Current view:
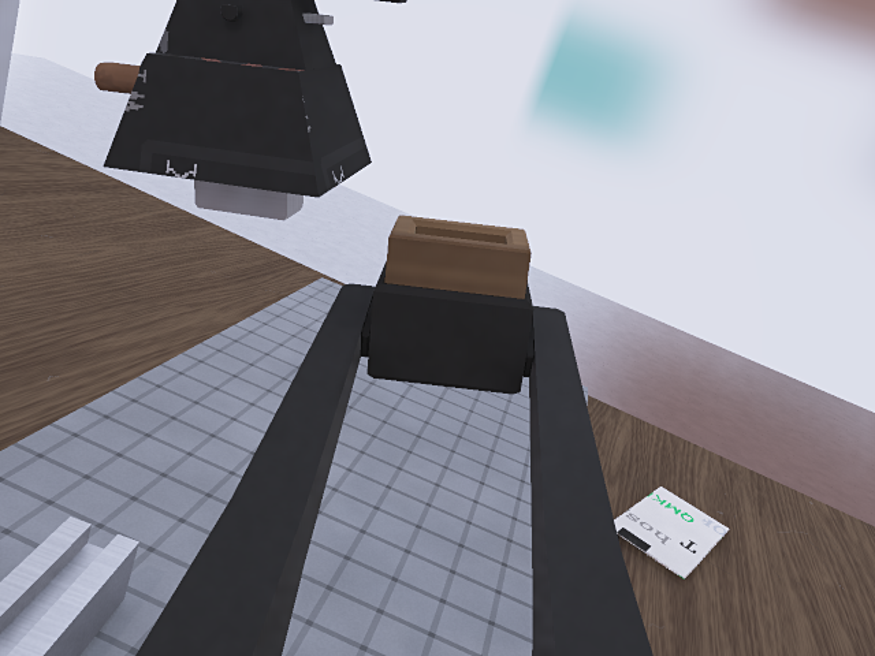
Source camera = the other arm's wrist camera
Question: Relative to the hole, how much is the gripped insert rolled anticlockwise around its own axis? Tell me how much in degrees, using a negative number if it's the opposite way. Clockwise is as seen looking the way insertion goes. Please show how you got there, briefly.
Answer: Across its tip, its midline runs from (208, 202) to (292, 215)
Matched to the hole, that would run from (205, 204) to (294, 214)
So it's rolled about 7° clockwise
So: -7
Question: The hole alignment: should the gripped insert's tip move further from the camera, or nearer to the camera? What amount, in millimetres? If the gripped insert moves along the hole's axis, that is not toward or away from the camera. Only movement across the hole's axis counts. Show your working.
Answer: Tip at (250, 209), hole at (461, 231)
Gap along the axis ≈ 1.6 mm
Pushed straight in, it lands at (249, 219)
Its miss has a component of 5.5 px nearer to the camera
Scale that way ≈ 1.53 px/mm
Offset = 5.5 / 1.53 = 3.6 mm
So: Further, 3.6 mm
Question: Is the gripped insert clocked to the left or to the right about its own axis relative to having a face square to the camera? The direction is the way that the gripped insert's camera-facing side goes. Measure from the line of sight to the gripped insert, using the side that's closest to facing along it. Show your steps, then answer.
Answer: Across its tip, its midline runs from (208, 202) to (292, 215)
Square to the camera, that would run from (203, 207) to (295, 210)
So it's rolled about 23° to the left
So: Left
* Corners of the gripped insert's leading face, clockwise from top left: (197, 207), (217, 198), (300, 210), (284, 220)
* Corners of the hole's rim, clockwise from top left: (416, 220), (506, 231), (508, 243), (413, 232)
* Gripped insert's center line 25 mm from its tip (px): (250, 32)
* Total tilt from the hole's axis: 2 degrees
